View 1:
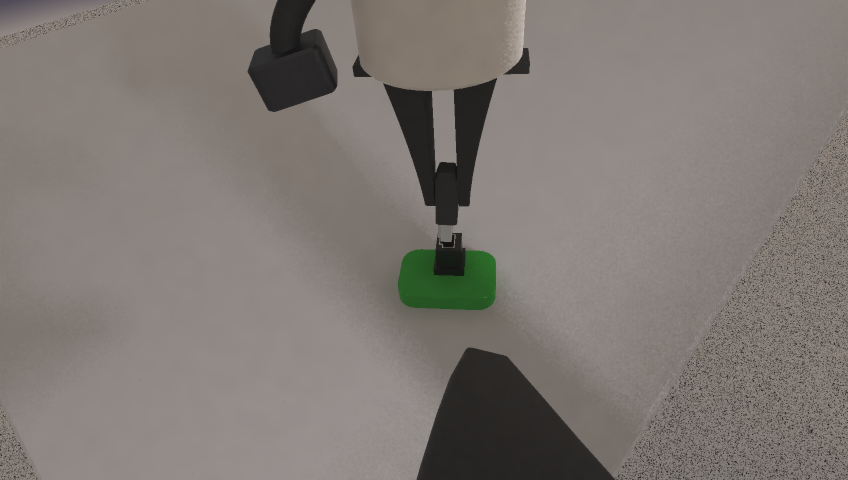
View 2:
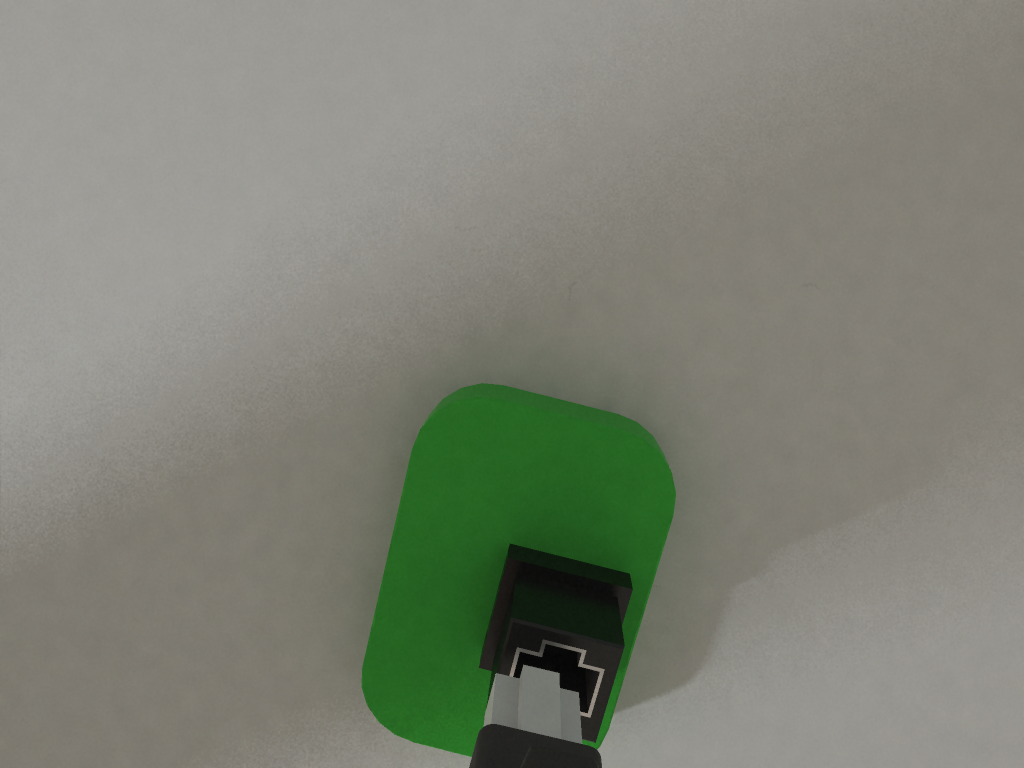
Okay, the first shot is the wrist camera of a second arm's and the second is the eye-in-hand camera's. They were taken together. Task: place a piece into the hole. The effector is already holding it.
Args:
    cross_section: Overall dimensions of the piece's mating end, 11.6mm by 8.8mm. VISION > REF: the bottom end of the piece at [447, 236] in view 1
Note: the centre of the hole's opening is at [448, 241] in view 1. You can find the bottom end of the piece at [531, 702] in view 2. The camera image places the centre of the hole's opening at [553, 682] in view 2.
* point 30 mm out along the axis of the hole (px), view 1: [447, 205]
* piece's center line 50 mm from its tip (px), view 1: [447, 171]
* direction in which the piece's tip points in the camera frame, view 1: [0.03, 0.75, 0.66]
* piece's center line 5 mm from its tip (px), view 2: [531, 725]
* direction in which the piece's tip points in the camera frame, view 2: [0.04, -0.25, 0.97]
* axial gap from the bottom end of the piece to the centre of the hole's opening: 7 mm
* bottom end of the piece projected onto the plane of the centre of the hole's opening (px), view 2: [533, 672]
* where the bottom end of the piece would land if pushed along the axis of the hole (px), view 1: [447, 244]

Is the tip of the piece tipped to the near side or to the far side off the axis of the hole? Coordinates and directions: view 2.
near side

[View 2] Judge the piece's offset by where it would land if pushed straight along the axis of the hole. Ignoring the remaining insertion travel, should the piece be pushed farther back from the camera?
Yes.

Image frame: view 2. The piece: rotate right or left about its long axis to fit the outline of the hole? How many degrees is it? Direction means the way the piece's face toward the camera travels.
0°

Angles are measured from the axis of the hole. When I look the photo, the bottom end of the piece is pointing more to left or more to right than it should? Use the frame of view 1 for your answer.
left

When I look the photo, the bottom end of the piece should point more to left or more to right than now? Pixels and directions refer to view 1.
right

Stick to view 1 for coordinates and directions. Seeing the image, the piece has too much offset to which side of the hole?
The left

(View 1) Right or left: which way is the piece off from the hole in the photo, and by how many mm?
Left, 1 mm
